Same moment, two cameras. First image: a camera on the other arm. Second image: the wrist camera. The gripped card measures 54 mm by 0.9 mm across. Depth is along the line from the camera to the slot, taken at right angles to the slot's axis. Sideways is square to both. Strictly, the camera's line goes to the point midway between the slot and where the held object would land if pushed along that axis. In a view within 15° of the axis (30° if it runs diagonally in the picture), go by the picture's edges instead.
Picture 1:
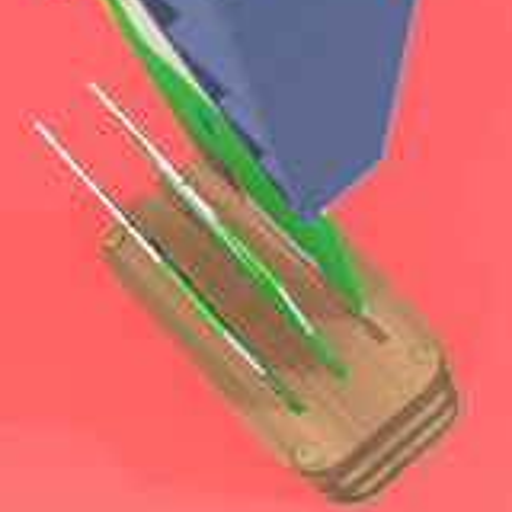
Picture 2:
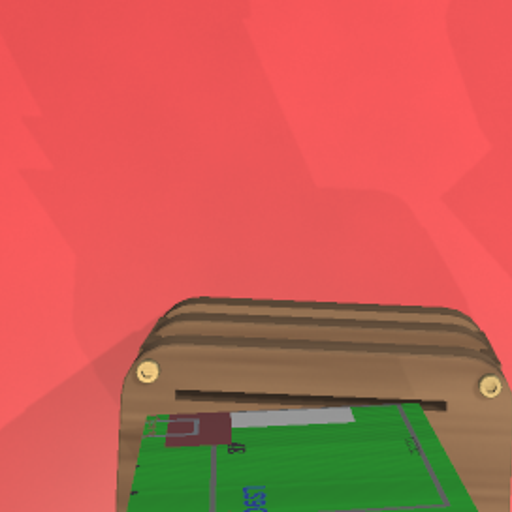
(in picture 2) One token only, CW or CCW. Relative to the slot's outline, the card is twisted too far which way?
CCW
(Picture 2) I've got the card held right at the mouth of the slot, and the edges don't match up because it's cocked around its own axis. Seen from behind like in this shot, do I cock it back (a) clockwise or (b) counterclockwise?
a
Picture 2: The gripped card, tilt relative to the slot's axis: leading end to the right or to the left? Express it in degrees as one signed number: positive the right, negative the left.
-6
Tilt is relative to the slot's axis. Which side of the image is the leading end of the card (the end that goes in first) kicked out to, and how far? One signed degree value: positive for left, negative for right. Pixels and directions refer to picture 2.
6°
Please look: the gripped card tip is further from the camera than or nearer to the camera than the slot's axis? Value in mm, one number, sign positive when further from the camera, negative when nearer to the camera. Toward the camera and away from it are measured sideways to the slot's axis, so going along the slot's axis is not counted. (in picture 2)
1.0
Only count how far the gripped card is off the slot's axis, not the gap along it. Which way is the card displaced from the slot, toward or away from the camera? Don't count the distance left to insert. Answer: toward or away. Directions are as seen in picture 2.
away
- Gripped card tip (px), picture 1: x=283, y=235
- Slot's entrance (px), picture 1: x=305, y=257
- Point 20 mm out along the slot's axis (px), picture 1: x=282, y=218
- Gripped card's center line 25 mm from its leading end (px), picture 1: x=259, y=190
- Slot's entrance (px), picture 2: x=311, y=400
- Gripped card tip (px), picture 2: x=284, y=410
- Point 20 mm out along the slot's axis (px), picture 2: x=308, y=436
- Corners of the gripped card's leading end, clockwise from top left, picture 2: x=154, y=414, x=411, y=402, x=411, y=407, x=154, y=419
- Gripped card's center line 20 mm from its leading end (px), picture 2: x=291, y=448
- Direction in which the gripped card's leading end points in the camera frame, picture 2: [-0.12, -0.01, 0.99]
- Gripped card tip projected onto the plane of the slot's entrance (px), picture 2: x=286, y=403
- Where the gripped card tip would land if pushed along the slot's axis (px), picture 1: x=289, y=244
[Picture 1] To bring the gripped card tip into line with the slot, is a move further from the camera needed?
No
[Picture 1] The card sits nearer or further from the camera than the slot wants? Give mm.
Further, 4.9 mm.
